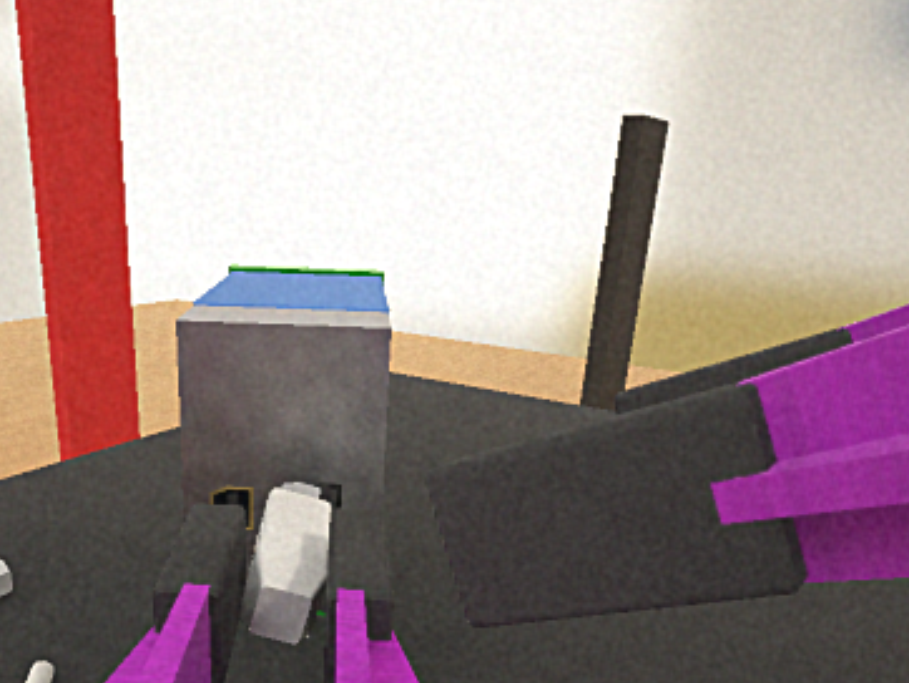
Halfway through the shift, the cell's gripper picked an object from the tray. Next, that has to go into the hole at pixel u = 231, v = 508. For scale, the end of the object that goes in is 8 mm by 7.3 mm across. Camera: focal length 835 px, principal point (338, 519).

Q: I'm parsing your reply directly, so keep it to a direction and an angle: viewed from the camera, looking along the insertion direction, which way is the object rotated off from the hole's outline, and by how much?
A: clockwise 14°
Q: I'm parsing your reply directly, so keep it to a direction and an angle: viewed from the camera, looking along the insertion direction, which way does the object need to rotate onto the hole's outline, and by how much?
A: counterclockwise 14°
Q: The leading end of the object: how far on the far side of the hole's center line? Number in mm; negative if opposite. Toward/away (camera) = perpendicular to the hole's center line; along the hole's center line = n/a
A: -10.3
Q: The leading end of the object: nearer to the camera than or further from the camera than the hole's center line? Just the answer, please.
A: nearer
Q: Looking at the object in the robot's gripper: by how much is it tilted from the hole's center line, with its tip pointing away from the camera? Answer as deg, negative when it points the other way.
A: 0
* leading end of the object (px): (297, 500)
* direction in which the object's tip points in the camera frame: [0.01, -0.39, 0.92]
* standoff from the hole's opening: 11.8 mm
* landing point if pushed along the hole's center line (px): (300, 480)
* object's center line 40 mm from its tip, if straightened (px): (281, 592)
